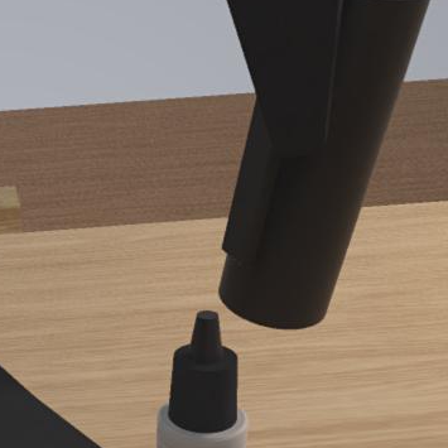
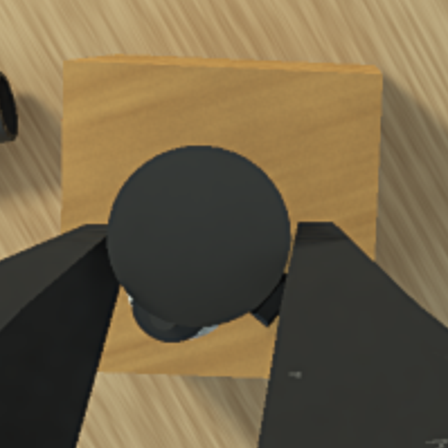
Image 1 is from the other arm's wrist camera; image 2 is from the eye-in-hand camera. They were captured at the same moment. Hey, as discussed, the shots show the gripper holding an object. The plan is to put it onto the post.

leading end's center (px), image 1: (271, 301)
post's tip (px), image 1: (207, 314)
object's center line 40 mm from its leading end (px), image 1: (333, 81)
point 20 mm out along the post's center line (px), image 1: (212, 217)
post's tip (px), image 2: (163, 316)
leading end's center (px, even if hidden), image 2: (201, 241)
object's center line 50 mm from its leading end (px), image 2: (199, 236)
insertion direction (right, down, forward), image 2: [-0.03, -0.13, 0.99]
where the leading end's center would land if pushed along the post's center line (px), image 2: (206, 234)
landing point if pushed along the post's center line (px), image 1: (268, 337)
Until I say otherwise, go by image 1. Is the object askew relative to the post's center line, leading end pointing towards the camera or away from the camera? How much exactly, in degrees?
away, 7.3°
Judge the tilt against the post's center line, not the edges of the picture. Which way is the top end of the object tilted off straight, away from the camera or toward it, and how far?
Toward the camera, 7.3 degrees
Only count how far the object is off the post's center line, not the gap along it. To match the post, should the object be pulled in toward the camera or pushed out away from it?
Pushed out
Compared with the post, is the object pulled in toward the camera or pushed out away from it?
Pulled in
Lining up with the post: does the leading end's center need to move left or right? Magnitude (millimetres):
left, 11.3 mm
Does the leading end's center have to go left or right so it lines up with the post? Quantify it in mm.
left, 11.3 mm
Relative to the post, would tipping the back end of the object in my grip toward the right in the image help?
No
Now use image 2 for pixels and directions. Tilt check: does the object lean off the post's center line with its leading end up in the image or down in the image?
down
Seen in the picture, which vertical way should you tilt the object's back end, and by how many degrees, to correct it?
Down, 9.8°
